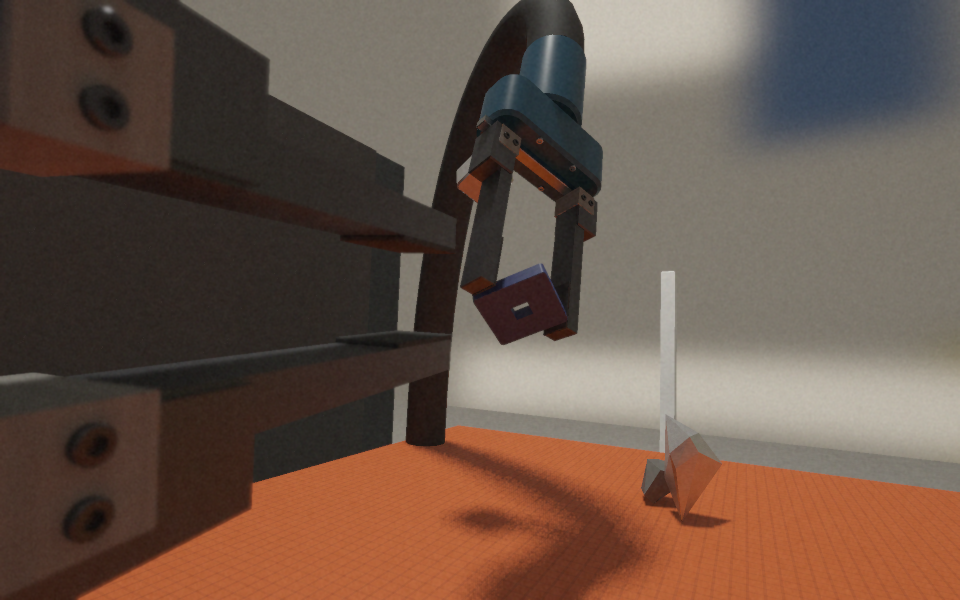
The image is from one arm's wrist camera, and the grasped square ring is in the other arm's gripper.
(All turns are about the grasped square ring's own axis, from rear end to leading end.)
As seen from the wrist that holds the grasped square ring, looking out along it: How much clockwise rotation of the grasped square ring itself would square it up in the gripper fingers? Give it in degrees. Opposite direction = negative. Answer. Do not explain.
25
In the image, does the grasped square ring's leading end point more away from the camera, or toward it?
Toward
